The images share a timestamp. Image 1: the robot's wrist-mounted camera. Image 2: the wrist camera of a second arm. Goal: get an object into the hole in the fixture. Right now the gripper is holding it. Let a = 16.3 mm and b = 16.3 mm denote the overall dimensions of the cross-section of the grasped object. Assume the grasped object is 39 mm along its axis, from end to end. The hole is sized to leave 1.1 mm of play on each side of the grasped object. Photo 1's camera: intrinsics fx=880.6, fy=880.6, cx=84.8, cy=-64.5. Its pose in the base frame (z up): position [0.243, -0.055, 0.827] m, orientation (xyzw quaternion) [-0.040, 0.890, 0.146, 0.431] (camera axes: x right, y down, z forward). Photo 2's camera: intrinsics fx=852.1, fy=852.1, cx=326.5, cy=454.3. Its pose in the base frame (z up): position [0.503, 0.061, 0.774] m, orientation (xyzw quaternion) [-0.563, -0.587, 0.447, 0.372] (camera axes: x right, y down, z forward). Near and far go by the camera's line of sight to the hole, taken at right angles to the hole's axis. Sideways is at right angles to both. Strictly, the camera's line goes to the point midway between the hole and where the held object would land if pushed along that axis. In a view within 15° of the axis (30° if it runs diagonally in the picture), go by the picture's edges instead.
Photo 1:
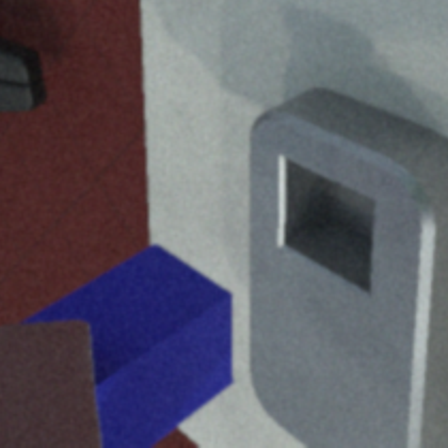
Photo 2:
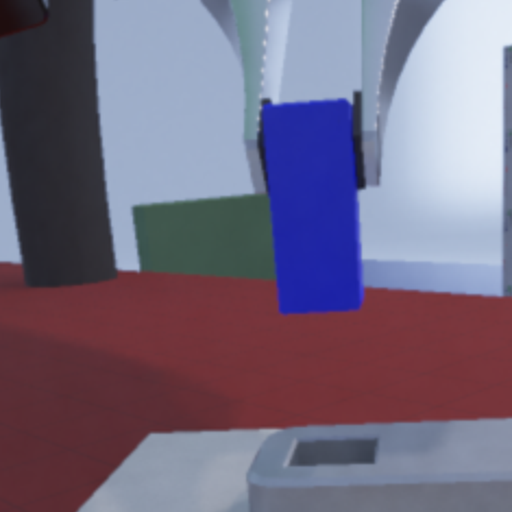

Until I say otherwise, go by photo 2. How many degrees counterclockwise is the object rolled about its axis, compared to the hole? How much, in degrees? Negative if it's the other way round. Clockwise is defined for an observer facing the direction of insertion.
0

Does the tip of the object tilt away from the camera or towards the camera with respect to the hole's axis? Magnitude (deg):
0 deg

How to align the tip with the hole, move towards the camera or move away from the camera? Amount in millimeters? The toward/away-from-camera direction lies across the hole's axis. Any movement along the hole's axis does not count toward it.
0 mm

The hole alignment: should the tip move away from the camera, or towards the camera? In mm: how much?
0 mm

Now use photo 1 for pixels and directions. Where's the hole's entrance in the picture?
[323, 225]

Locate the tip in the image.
[196, 309]

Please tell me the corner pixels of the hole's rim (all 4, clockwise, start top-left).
[282, 159], [371, 202], [367, 295], [281, 245]

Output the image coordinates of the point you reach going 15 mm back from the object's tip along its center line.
[124, 357]

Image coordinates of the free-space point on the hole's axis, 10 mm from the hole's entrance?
[287, 250]

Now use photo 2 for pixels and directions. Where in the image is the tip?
[323, 306]

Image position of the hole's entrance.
[333, 449]

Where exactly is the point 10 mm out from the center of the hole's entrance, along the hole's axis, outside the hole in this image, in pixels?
[330, 406]

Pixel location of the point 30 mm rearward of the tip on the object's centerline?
[313, 154]

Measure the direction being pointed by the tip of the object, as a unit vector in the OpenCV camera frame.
[0.07, 0.94, 0.32]

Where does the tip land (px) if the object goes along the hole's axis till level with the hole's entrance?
[333, 450]

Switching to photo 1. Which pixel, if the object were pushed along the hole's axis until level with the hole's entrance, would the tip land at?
[322, 224]
